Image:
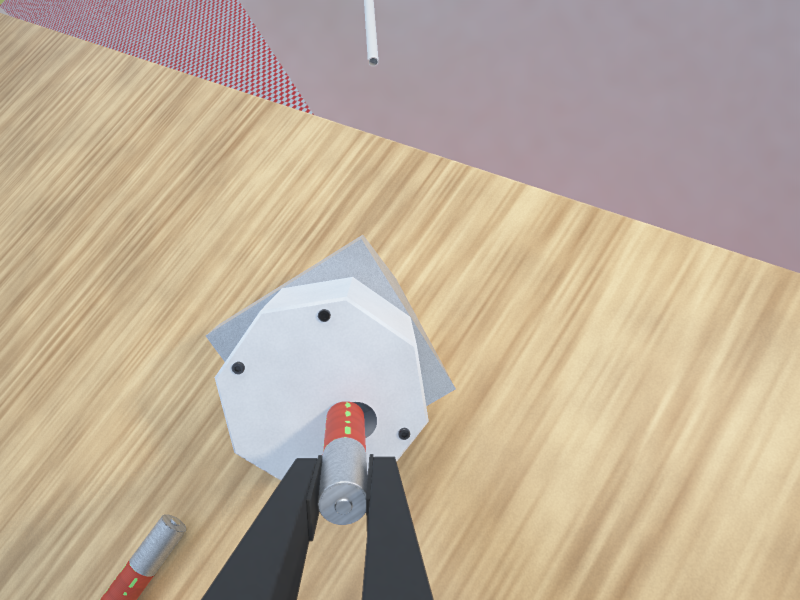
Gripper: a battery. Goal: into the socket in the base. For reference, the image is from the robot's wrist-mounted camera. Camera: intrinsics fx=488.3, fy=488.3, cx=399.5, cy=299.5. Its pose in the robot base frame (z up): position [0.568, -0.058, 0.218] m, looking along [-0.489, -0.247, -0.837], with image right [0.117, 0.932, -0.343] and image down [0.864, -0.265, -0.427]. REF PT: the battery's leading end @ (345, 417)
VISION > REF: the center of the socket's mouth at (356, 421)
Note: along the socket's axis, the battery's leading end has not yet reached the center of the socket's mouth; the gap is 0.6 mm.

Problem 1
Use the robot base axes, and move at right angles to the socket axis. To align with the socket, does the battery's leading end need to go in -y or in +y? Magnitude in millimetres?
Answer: +y, 3.2 mm
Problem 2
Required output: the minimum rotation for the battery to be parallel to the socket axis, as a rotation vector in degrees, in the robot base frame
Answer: [2, -3, -1]
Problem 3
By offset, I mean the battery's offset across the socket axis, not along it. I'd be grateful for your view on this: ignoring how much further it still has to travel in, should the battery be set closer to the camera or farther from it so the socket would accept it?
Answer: farther
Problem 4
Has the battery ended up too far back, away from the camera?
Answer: No
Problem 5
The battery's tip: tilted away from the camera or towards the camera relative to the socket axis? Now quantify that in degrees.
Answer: towards, 1.2 degrees
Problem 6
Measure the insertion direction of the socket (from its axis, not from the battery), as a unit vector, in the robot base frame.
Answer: [-0.68, -0.22, -0.70]
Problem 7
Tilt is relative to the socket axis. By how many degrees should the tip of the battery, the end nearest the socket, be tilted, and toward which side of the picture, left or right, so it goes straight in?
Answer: 3.7° to the right
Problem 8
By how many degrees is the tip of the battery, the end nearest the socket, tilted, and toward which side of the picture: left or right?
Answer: 3.7° to the left
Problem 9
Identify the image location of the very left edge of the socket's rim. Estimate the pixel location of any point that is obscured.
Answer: (335, 418)
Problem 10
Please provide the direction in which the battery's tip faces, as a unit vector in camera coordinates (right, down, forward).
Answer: [-0.10, -0.25, 0.96]
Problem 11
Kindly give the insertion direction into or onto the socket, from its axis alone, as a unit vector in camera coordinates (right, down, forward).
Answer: [-0.04, -0.23, 0.97]
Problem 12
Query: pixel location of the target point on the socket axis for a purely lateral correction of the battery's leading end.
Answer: (356, 421)
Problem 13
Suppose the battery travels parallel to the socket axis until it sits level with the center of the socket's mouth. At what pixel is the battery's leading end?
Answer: (345, 417)
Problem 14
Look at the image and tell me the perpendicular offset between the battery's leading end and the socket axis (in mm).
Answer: 4.4 mm
